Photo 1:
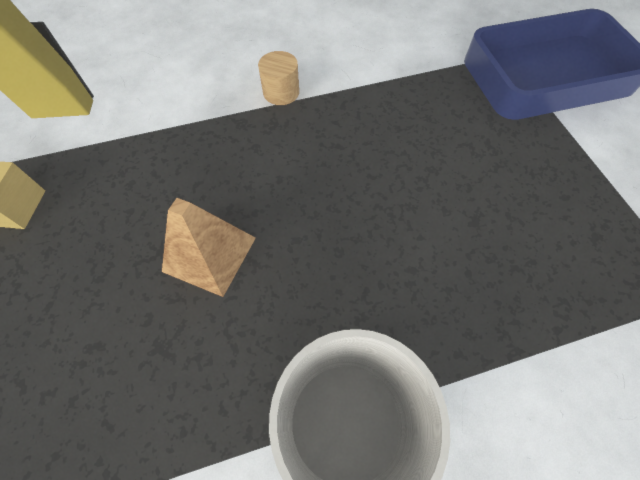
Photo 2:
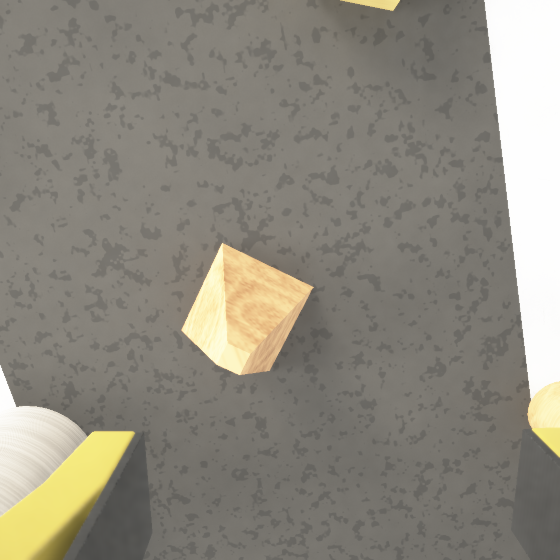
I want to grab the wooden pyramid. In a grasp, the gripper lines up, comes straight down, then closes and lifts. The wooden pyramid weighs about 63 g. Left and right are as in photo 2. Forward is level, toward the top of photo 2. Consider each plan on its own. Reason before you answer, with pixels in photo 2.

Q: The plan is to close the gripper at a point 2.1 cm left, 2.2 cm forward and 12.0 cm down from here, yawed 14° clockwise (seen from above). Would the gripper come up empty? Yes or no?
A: Open fingertips: [176, 248] and [339, 286]
Their height above the table: 5.4 cm
Way in: clear.
Between the pads: nothing. They close 1.0 cm to the side of it.
Answer: Yes

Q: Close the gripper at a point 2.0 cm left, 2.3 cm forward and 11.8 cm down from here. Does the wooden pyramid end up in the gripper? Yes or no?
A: Open fingertips: [176, 266] and [345, 264]
Their height above the table: 5.6 cm
Way in: clear.
Between the pads: nothing. They close 1.0 cm to the side of it.
Answer: No

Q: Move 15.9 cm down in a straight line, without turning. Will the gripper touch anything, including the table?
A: Path of the gripper's tip: [332, 481] to [300, 293]
Height above the table: 17.4 cm to 1.6 cm
After 10.5 cm, a finger hits the wooden pyramid at [218, 350].
Answer: Yes

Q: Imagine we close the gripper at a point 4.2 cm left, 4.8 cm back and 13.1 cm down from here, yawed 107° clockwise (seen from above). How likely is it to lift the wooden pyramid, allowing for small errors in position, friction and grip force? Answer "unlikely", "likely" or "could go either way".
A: Open fingertips: [200, 460] and [238, 329]
Their height above the table: 4.4 cm
Way in: a finger hits the wooden pyramid at [249, 355].
Answer: unlikely
